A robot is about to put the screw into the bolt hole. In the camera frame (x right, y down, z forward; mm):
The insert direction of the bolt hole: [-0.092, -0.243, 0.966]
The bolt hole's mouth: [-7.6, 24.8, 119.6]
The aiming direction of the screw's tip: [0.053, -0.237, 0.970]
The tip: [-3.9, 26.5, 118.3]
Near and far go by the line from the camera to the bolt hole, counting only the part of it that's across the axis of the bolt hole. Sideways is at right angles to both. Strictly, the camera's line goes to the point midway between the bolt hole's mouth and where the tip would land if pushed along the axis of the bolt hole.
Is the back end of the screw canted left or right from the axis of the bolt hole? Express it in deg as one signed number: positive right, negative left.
-8

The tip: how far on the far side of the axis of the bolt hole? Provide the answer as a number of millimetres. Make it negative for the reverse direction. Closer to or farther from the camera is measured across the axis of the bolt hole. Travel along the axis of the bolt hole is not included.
1.7

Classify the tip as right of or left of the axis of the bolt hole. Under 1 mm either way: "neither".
Right

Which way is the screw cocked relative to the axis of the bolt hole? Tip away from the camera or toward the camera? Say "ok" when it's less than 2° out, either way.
ok
